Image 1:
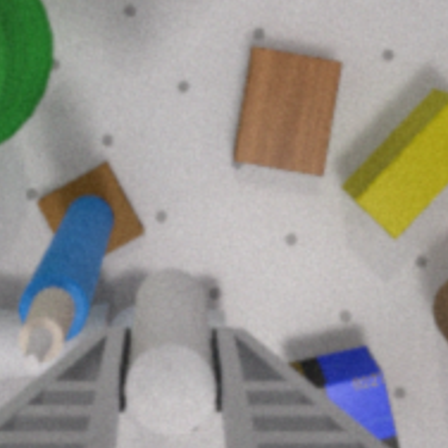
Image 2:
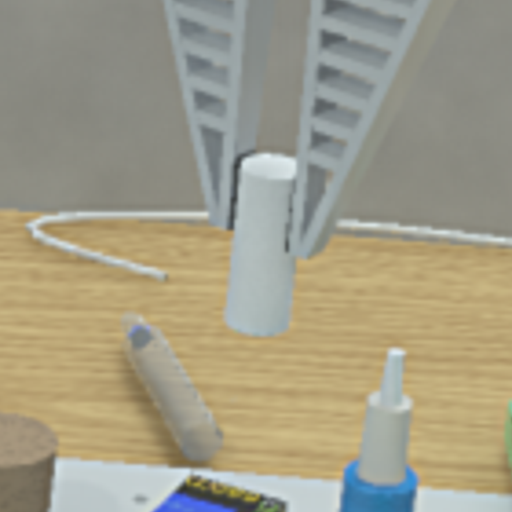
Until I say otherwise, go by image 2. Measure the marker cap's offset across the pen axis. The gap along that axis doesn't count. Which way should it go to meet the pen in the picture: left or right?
Right
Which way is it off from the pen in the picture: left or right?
Left
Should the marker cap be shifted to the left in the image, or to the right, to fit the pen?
It should be shifted to the right.
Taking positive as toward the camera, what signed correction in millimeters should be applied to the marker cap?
+3.7 mm
